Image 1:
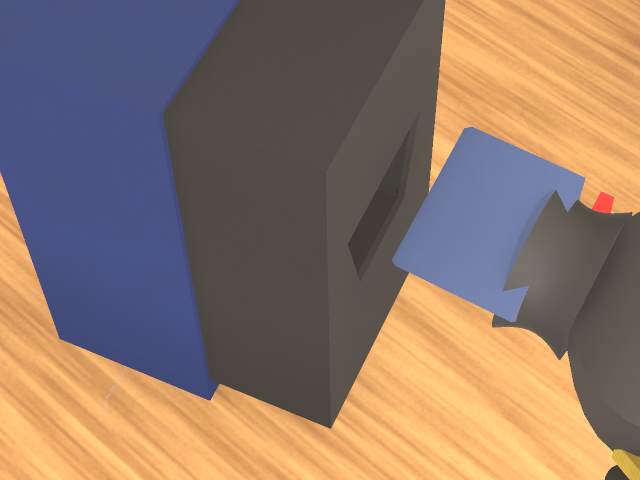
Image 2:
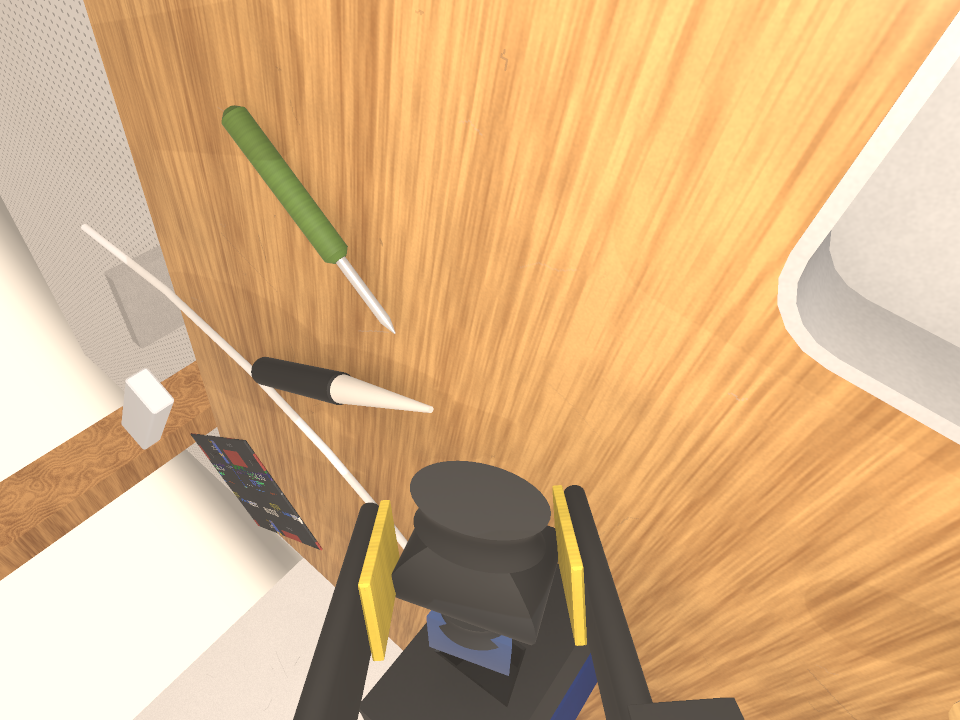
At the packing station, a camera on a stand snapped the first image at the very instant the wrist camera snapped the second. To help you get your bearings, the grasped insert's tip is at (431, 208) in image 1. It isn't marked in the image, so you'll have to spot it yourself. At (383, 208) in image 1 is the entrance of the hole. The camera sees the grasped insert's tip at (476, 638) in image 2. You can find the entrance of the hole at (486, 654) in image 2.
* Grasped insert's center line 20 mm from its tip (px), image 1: (551, 265)
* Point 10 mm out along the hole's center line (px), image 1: (445, 230)
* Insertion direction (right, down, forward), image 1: [-0.91, -0.34, 0.25]
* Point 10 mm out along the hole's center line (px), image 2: (483, 638)
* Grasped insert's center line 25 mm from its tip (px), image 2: (477, 596)
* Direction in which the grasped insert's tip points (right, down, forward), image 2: [0.00, 0.75, 0.66]
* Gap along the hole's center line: 7 mm
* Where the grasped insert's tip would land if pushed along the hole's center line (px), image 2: (478, 649)
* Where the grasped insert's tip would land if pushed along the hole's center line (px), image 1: (390, 194)
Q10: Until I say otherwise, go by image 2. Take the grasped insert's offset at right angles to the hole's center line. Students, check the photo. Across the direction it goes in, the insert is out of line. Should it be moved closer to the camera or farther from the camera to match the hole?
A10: Closer
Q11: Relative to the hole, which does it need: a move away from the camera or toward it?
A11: toward
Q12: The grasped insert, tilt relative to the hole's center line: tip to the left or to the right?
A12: Left
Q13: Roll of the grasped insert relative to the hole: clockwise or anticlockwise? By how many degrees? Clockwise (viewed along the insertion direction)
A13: 18 degrees anticlockwise
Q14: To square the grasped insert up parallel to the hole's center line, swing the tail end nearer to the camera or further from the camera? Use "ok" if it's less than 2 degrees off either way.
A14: Further
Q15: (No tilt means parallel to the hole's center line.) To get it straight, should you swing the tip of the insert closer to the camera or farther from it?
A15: closer
